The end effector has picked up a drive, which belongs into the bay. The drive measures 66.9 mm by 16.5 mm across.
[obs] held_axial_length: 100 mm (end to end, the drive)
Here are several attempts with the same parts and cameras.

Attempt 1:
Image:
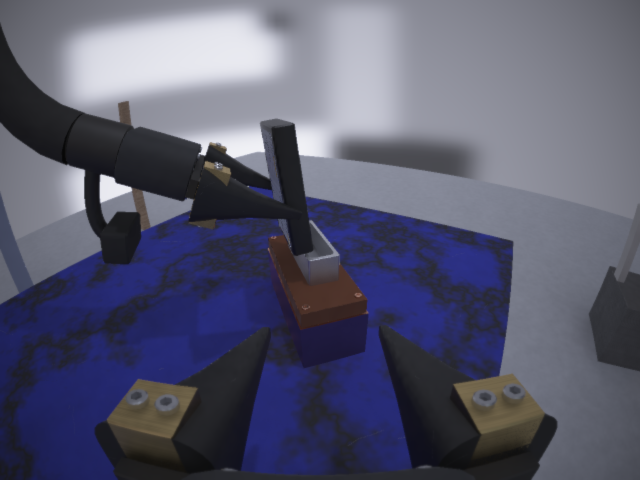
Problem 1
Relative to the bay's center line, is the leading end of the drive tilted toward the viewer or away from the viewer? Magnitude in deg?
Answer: 1° away
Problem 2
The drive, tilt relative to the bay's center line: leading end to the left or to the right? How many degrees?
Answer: 6° right
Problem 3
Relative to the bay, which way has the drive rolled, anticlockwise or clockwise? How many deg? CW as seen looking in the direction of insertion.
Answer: 1° clockwise
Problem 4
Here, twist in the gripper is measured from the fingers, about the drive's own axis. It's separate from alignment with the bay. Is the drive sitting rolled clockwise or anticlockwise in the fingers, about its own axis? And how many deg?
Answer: 0°
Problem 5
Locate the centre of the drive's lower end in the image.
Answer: (294, 237)
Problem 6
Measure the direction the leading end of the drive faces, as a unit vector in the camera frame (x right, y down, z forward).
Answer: [0.12, 0.88, 0.46]

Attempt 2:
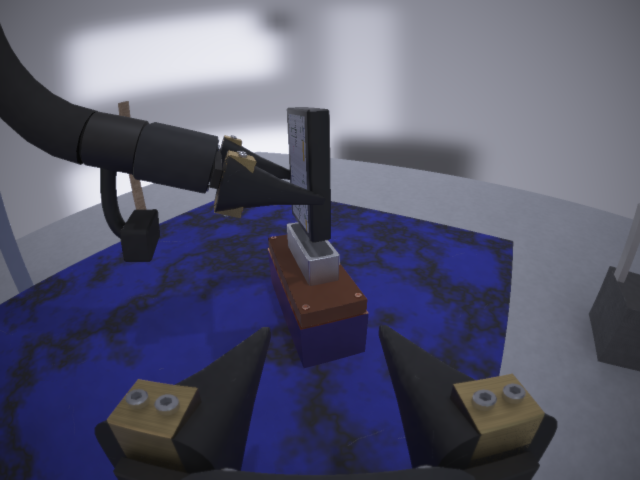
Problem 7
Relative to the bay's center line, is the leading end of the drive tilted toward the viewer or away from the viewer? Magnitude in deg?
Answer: 0°
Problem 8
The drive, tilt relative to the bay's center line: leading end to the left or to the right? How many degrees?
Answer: 0°
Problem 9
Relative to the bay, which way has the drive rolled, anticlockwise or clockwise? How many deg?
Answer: 0°
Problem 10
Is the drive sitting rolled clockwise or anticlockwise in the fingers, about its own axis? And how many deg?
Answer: 0°
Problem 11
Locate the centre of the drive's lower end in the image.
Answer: (309, 225)
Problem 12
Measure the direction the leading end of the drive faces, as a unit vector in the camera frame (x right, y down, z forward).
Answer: [0.02, 0.90, 0.45]
